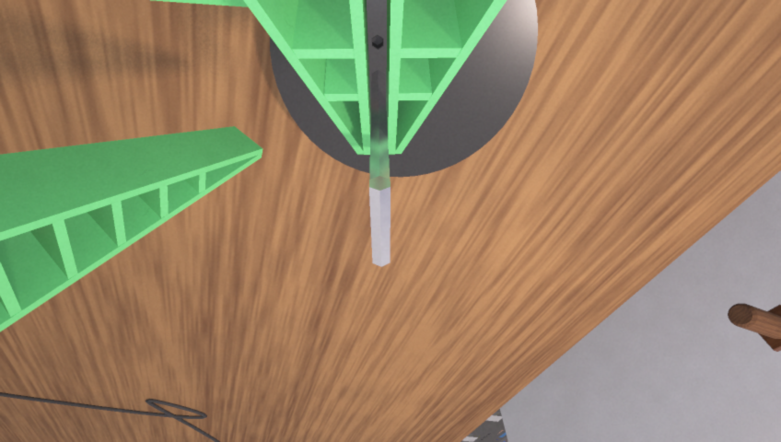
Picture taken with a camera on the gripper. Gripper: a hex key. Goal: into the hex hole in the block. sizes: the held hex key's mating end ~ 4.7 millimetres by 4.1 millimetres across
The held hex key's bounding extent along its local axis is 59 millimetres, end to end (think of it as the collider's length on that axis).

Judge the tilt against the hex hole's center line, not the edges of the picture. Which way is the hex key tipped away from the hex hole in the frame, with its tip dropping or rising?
rising

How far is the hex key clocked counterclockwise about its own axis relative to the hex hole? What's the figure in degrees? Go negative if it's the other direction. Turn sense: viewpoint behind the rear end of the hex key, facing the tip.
0
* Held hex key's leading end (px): (378, 76)
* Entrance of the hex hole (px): (377, 42)
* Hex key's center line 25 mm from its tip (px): (378, 115)

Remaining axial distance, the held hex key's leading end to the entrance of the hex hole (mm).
Can't tell exactly when looking along the axis: roughly 35 to 52 mm. A look from the side would settle it.
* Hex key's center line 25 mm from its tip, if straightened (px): (378, 110)
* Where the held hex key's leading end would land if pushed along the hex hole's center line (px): (377, 42)
